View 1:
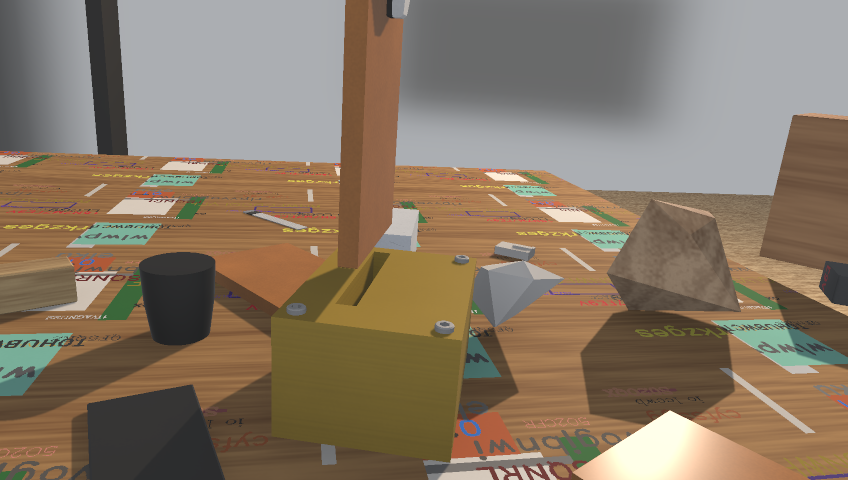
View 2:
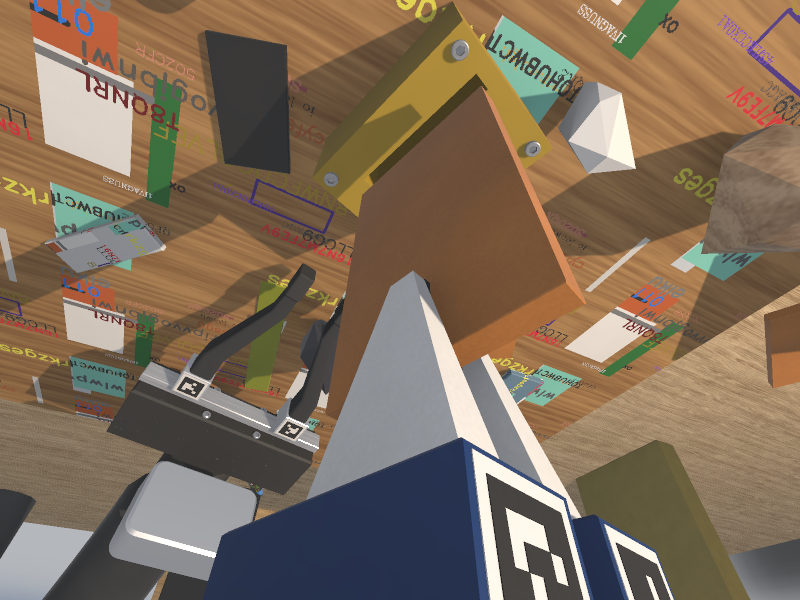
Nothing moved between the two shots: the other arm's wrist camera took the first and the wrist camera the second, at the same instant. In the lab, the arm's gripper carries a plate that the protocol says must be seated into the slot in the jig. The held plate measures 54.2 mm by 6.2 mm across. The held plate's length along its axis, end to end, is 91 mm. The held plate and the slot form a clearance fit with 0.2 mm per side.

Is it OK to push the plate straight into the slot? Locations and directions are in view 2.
Yes. It's lined up and straight, so guide it straight in.
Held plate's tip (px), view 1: (367, 242)
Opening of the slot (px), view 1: (366, 275)
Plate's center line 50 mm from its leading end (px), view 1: (374, 92)
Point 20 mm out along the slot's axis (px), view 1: (368, 219)
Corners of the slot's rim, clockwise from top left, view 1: (374, 251), (390, 253), (356, 306), (335, 303)
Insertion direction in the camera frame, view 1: [-0.07, 0.96, 0.28]
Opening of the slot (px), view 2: (420, 138)
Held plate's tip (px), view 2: (421, 151)
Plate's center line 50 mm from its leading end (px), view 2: (426, 235)
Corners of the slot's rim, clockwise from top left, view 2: (363, 179), (476, 73), (488, 89), (375, 190)
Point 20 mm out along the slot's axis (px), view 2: (422, 162)
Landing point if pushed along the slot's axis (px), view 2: (421, 138)
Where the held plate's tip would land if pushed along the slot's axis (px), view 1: (366, 275)
